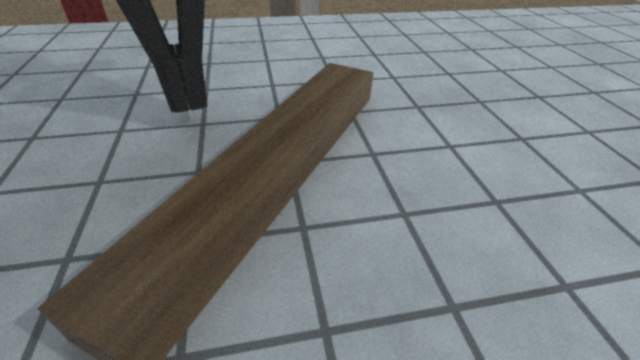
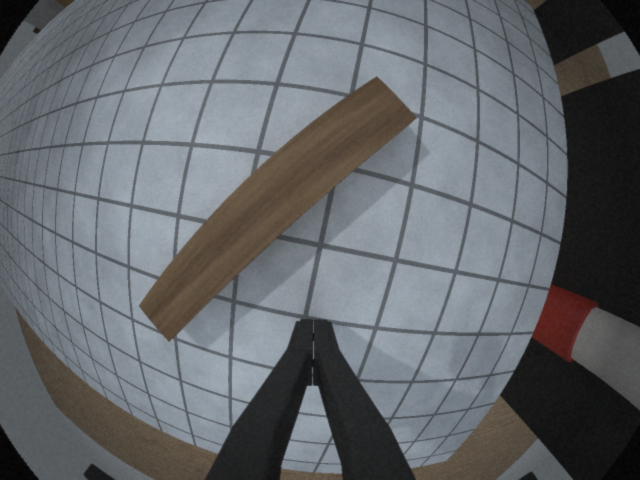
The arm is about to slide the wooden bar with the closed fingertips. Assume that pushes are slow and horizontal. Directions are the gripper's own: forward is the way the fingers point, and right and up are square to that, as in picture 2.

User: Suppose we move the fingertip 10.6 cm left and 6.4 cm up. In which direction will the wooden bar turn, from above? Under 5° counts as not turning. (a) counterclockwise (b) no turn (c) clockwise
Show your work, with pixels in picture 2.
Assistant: The push goes from (313, 336) to (148, 226).
In picture 2, it goes mostly left.
The center of mass is at (255, 217).
The push's line passes below the center of mass.
Pushing left, below the center of mass, turns it clockwise.
Answer: c
